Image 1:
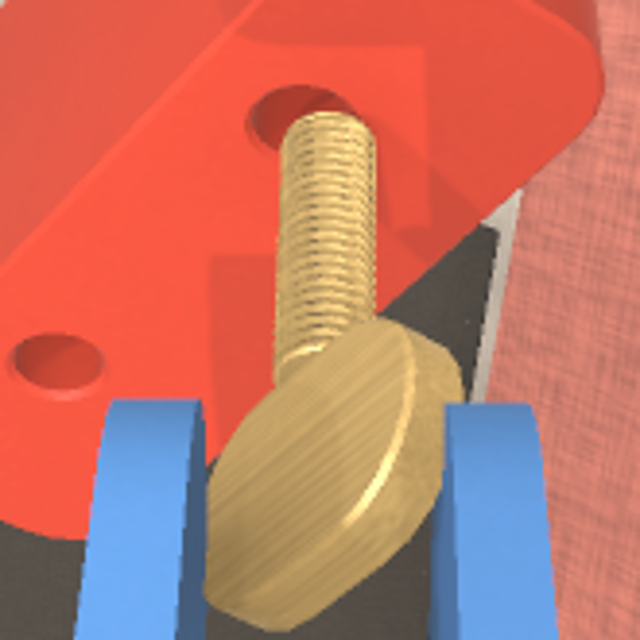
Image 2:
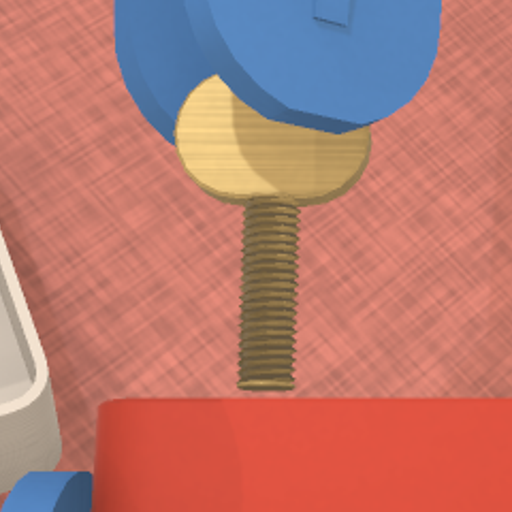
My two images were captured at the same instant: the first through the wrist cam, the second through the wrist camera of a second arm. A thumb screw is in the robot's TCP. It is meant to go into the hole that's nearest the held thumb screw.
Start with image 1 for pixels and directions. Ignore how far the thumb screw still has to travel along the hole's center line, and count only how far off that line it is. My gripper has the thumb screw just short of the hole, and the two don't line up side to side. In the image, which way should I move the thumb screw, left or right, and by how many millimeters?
Left, 1.4 mm

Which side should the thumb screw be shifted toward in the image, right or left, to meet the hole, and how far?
Left, 1.4 mm

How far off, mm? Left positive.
-1.4 mm
